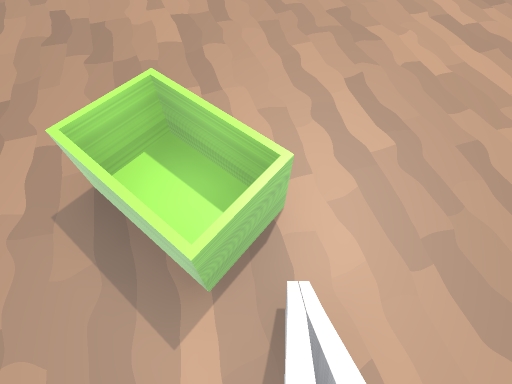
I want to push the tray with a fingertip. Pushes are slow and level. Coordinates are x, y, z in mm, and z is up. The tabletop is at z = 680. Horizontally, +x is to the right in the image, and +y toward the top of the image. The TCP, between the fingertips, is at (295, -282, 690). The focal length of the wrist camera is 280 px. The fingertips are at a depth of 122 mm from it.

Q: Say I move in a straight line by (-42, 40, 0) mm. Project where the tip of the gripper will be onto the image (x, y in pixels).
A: (208, 218)

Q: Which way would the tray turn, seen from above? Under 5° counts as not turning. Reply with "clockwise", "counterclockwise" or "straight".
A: straight
